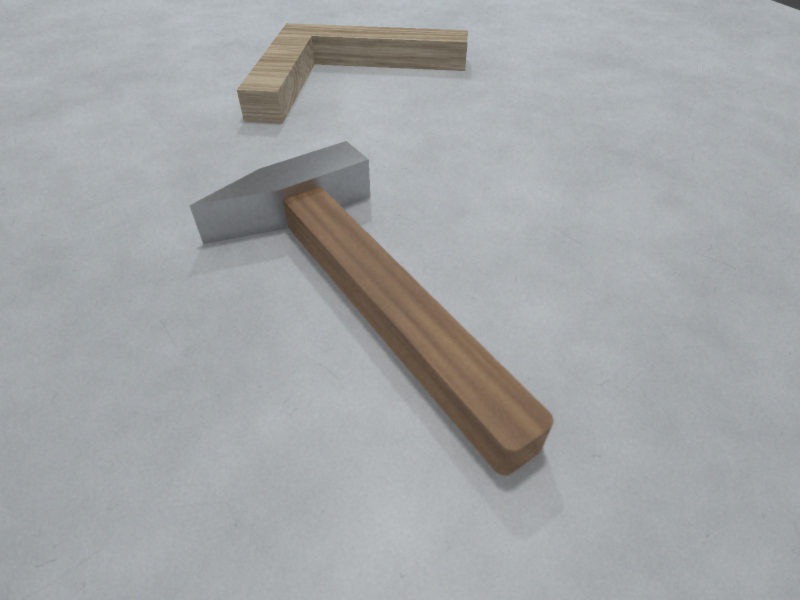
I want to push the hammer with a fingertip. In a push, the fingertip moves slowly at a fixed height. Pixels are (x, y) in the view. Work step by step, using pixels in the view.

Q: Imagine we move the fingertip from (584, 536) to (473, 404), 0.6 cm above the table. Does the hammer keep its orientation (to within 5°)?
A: Center of mass: (306, 199)
Looking along the push, its line passes 0.1 cm right of the center of mass.
That leaves almost no lever to turn it.
Answer: Yes
